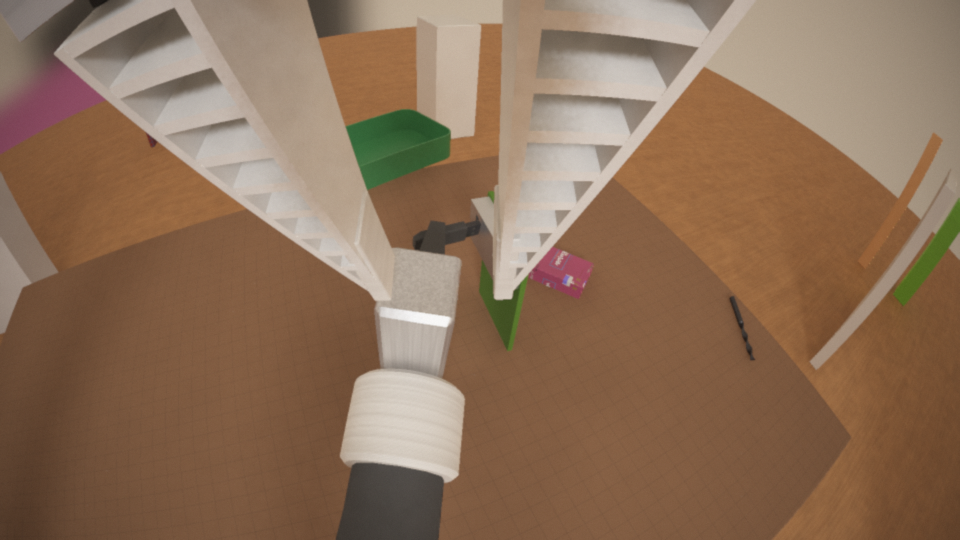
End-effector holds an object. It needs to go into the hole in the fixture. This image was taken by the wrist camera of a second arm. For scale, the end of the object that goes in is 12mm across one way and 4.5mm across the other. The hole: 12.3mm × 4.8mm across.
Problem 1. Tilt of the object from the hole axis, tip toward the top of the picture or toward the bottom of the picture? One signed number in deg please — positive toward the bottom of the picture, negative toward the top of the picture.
-3.0
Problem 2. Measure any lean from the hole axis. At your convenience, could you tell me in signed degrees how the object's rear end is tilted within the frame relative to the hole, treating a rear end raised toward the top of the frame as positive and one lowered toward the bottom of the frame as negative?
-3.0°
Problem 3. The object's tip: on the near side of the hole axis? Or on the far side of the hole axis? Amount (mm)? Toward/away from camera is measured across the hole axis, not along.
Hard to tell from this view: probably between 10 mm to the near side and 1 mm to the far side. A closer look or another angle would help.
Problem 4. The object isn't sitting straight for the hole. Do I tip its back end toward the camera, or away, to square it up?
Away
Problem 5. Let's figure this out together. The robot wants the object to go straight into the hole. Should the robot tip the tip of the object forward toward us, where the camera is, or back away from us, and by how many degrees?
Forward toward us, 7.0 degrees.
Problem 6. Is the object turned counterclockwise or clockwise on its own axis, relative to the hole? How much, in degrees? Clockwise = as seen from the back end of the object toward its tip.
Hard to tell from this view: somewhere between 24.0° clockwise and 6.0° counterclockwise. I'd look again from closer, or from another side.
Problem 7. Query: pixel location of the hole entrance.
(477, 222)
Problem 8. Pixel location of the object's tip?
(478, 227)
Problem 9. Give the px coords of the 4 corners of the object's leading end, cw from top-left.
(478, 219), (481, 223), (478, 234), (476, 230)
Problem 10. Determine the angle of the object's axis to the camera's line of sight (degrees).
65.7°
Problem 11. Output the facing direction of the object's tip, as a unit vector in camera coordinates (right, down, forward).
[0.88, -0.26, 0.39]
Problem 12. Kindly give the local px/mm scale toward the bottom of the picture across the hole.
1.3
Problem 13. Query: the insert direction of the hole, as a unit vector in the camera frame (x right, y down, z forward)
[0.94, -0.20, 0.28]
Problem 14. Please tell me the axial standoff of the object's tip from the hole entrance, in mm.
1 mm
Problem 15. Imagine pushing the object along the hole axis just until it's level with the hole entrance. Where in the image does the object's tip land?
(479, 227)
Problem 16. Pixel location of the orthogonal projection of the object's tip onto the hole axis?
(476, 222)
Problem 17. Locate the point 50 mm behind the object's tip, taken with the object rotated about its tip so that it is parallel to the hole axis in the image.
(414, 239)
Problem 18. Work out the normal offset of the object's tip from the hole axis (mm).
6 mm
